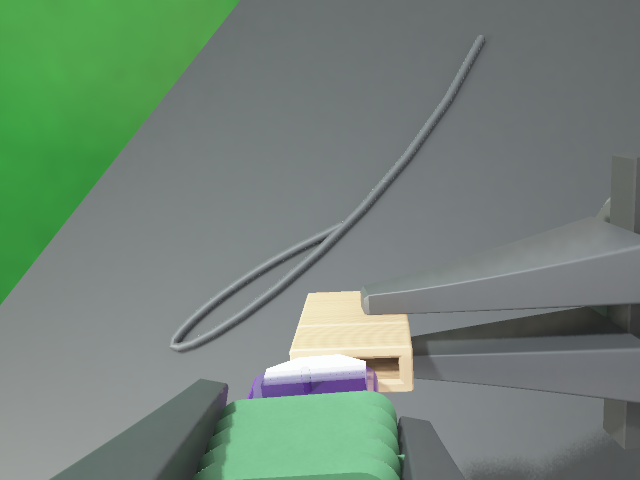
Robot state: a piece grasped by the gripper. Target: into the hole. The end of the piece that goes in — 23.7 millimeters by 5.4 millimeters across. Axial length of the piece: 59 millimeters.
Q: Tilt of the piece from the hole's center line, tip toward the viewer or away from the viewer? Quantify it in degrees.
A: 0°
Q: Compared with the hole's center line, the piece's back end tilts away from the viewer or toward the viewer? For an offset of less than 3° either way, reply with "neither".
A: neither
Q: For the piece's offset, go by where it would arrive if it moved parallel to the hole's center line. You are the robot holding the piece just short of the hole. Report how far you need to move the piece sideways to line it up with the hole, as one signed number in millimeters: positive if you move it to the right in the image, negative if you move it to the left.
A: +8 mm
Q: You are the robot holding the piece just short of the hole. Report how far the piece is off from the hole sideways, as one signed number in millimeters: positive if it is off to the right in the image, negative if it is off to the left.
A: -8 mm
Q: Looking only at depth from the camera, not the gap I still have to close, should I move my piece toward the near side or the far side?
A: Toward the far side.
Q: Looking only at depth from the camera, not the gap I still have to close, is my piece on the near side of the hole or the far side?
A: It's on the near side.
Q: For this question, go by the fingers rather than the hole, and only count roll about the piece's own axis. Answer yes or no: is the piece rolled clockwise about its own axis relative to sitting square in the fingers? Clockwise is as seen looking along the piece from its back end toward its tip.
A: No
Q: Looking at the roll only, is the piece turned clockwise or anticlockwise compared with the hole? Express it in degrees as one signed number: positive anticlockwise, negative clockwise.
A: 3
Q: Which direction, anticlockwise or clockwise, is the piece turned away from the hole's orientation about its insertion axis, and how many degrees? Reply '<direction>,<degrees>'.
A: anticlockwise,3
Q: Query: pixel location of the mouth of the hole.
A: [351, 371]
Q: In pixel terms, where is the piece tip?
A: [319, 360]
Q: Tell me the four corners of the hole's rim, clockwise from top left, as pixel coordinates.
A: [303, 362], [399, 359], [400, 380], [305, 383]
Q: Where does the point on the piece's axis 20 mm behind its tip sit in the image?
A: [312, 398]
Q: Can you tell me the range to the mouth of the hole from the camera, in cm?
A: 16.6 cm
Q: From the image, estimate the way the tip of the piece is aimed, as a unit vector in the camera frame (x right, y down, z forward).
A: [0.07, -0.24, 0.97]
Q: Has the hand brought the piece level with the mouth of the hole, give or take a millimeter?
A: Yes
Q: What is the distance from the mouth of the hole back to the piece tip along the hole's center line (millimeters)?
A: 0
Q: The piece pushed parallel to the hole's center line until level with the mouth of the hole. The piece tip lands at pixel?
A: [319, 359]
